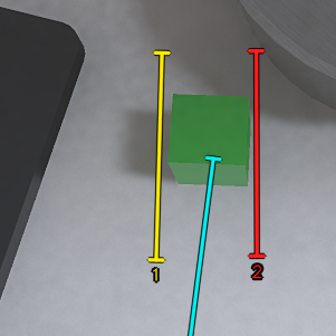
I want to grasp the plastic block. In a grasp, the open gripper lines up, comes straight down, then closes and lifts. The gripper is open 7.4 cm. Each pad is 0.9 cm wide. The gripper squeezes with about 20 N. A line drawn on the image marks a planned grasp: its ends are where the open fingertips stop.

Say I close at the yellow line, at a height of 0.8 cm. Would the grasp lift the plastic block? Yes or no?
No
